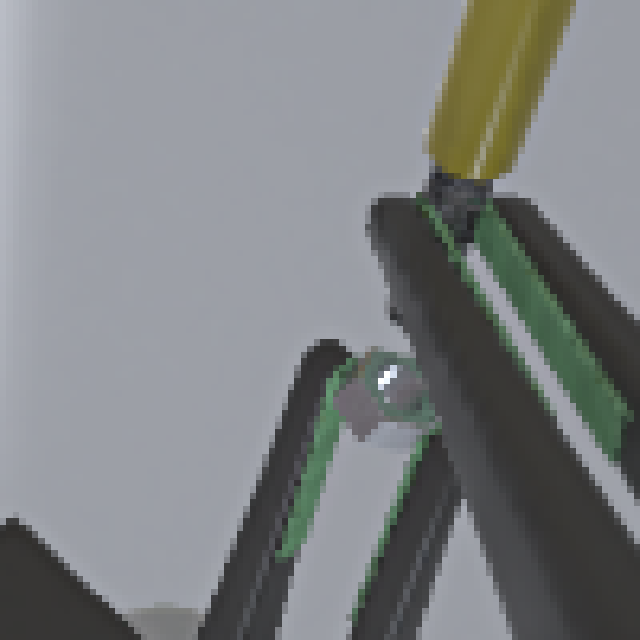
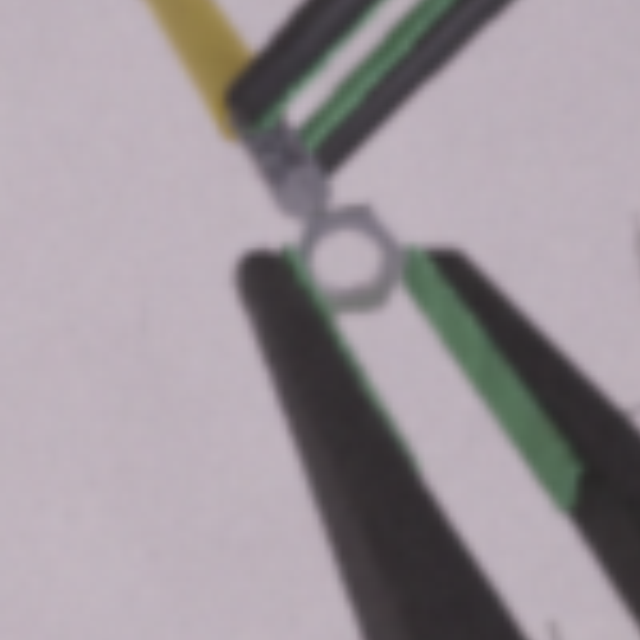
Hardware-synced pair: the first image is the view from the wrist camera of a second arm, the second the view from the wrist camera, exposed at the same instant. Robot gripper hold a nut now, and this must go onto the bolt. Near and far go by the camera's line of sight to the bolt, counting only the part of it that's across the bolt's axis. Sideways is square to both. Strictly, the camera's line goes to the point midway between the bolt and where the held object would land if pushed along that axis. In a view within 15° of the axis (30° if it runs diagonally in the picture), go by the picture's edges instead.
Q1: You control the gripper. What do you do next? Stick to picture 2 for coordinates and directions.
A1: Swing the nut's tail end 16 degrees to the right and 14 degrees toward the bottom of the picture, pivoting on its leading end. Shift the nut 0.9 mm to the left and 0.8 mm toward the top of the picture. Then push it straight on.
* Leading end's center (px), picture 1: (401, 387)
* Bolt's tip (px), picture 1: (414, 313)
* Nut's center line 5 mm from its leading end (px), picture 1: (375, 410)
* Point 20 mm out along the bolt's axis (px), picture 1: (376, 425)
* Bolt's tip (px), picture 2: (304, 195)
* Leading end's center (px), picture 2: (345, 254)
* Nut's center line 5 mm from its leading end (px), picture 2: (346, 264)
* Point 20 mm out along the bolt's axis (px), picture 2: (359, 281)
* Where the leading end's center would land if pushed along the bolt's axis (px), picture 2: (312, 202)
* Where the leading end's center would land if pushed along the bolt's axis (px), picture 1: (426, 314)
